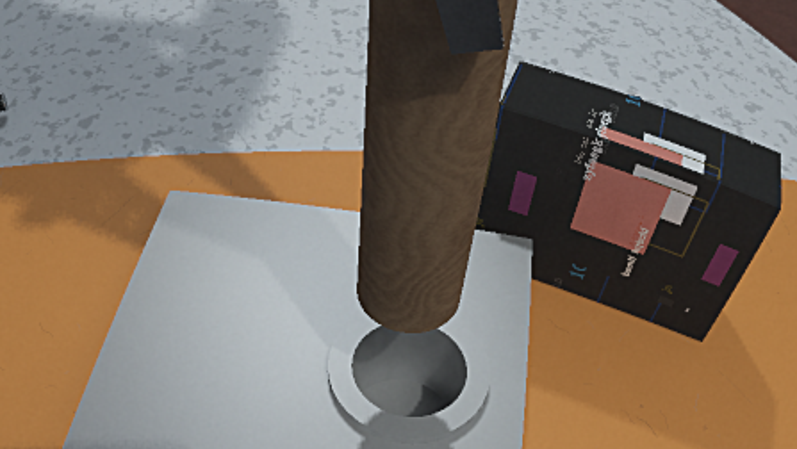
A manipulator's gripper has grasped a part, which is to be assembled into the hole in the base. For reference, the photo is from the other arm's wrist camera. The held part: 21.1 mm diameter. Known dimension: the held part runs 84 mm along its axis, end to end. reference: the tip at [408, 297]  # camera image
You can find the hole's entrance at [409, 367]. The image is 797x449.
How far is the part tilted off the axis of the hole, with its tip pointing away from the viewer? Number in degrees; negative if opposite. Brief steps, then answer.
If it were straight, the part would be seen about 40° from end-on
It's seen about 40° from end-on
Its upper end leans 40 - 40 = 0°
Final answer: 0
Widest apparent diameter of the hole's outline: 116 px
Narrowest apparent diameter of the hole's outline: 95 px
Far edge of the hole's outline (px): [416, 321]
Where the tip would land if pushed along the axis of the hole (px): [398, 365]
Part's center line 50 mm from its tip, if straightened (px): [432, 98]
